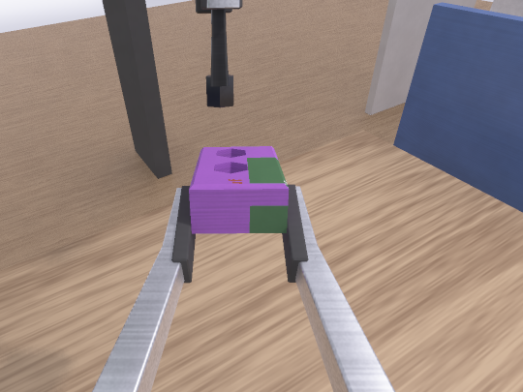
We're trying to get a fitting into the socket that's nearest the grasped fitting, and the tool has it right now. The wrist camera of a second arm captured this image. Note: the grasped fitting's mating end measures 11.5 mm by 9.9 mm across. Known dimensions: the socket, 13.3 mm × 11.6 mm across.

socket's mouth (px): [231, 152]
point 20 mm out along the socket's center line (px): [230, 101]
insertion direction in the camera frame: [0.03, 0.92, 0.40]
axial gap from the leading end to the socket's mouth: 19 mm
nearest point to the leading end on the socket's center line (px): [230, 105]
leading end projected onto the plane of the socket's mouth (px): [221, 153]
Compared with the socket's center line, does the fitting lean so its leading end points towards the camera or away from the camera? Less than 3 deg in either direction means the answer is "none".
none
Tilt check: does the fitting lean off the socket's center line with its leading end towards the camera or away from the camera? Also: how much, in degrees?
0.2 deg towards
